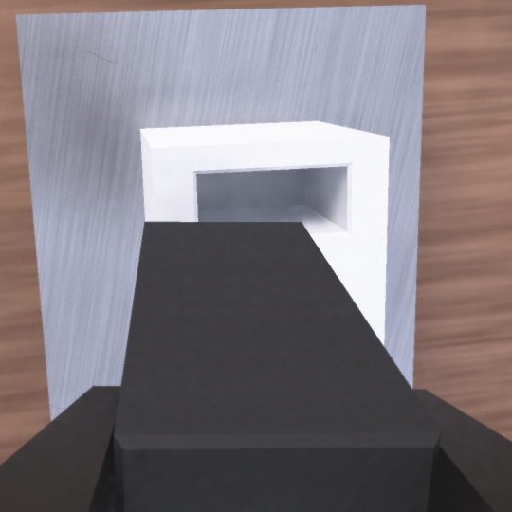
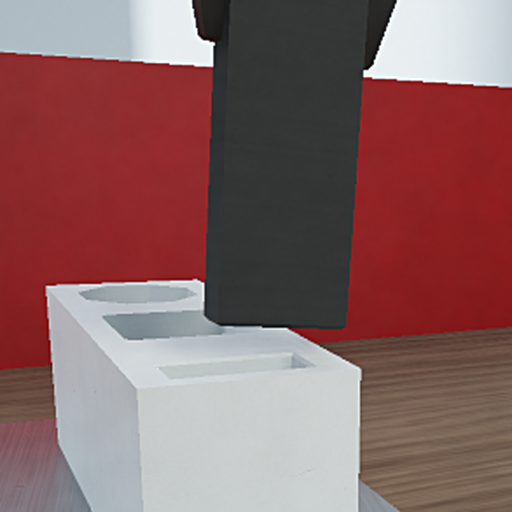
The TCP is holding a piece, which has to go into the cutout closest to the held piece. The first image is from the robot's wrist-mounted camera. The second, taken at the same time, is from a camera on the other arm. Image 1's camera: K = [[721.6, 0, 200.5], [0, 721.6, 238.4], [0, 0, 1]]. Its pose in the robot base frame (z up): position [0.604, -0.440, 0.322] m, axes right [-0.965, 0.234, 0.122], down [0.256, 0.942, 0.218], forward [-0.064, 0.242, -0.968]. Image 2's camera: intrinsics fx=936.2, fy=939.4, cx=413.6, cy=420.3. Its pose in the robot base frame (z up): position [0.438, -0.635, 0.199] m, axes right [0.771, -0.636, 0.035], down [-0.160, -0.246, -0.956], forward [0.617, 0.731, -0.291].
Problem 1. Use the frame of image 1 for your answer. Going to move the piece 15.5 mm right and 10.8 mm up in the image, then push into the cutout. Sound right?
Not yet. Tilt the piece's back end 5 deg right and 4 deg up in the image, pivoting on its leading end. Roll it 2 deg counterclockwise, as seen from its back end. Then make that move, and slide it straight in.
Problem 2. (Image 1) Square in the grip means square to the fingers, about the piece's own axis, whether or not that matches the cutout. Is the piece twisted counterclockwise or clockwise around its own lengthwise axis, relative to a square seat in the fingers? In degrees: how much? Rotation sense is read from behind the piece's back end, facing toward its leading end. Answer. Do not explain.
0 deg
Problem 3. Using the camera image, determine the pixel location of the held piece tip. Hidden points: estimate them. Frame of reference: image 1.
[222, 252]
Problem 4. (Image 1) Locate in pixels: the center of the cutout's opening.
[274, 204]
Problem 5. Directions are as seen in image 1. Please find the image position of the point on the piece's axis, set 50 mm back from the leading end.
[239, 329]
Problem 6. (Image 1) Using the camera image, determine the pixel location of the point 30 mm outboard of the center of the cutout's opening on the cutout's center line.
[302, 226]
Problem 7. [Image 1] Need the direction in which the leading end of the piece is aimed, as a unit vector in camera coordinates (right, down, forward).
[-0.04, -0.28, 0.96]
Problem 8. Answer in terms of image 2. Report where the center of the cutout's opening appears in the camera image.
[235, 364]
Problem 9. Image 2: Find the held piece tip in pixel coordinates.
[275, 325]
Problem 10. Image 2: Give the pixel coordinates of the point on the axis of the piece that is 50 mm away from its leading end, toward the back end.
[283, 156]
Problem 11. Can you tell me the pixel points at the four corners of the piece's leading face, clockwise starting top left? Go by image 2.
[208, 320], [324, 323], [341, 329], [220, 326]
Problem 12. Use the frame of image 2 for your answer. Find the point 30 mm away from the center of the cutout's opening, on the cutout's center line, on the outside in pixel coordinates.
[233, 261]
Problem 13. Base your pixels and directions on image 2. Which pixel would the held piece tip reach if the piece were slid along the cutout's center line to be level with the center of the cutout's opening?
[275, 353]
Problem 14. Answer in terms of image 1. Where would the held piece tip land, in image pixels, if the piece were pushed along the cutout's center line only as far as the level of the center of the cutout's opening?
[217, 244]
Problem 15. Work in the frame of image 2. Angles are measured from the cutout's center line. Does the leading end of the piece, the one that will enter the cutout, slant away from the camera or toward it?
toward
